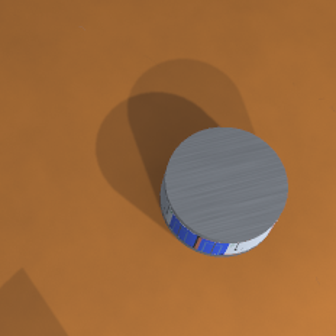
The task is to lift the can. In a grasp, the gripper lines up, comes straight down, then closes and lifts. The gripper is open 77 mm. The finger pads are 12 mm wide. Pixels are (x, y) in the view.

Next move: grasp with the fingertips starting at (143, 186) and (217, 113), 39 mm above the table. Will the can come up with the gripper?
No
